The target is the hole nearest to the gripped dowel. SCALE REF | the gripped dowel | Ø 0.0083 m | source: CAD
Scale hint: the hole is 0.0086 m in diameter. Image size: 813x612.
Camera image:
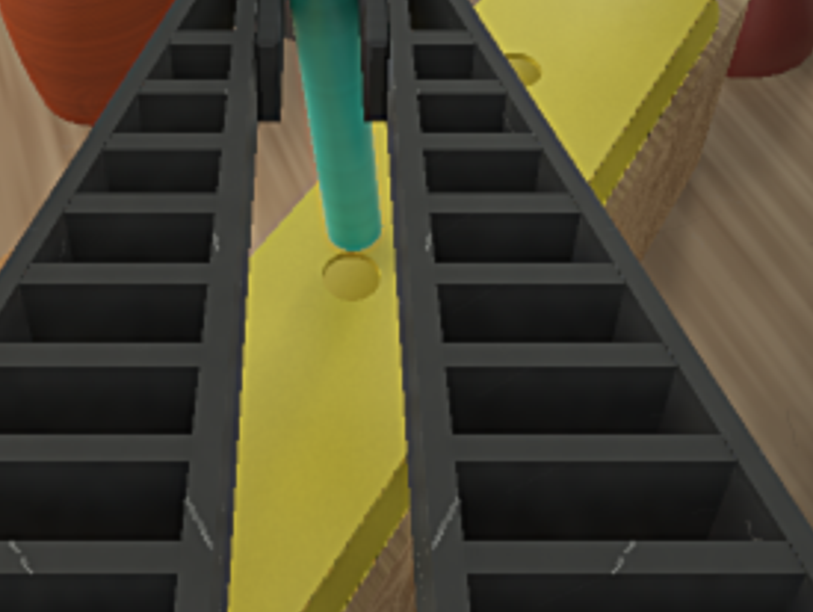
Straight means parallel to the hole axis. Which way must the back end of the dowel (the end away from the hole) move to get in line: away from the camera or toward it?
Away from the camera
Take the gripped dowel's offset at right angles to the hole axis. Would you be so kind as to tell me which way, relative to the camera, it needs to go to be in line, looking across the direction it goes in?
Toward the camera
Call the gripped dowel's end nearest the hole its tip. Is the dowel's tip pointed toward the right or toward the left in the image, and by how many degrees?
Toward the right, 4.8°
